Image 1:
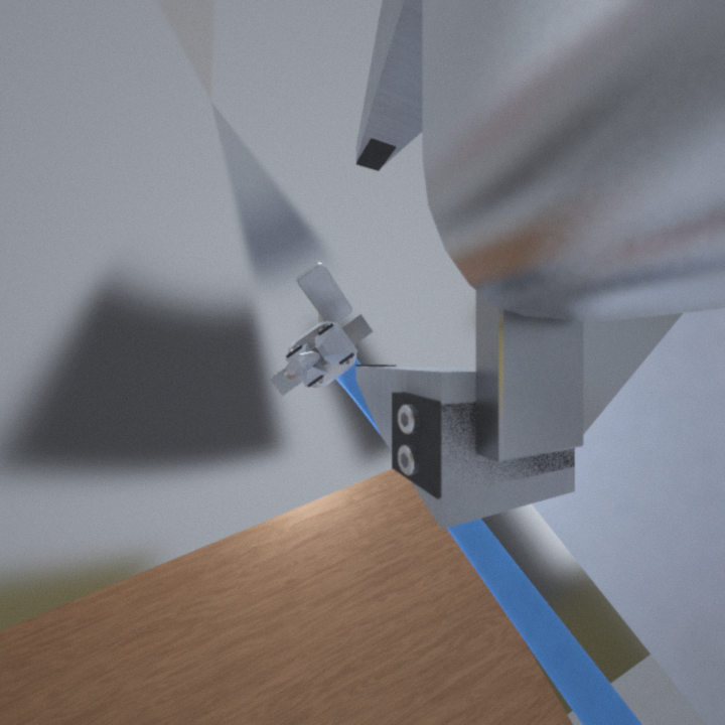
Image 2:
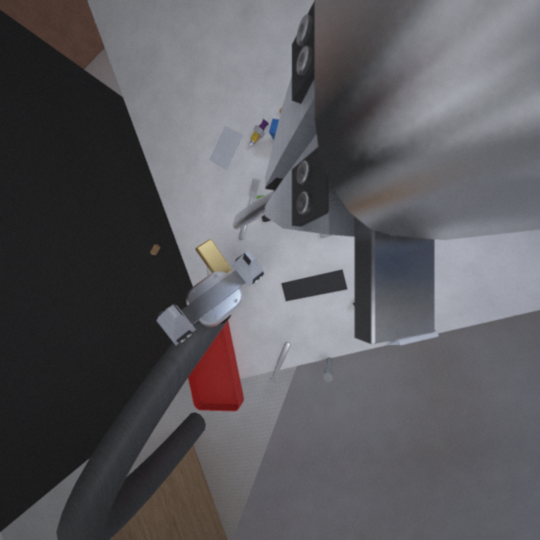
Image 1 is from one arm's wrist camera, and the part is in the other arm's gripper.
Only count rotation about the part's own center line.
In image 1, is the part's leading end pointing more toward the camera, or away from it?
Toward
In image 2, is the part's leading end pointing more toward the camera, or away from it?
Away
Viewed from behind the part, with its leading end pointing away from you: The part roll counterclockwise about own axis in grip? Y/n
No
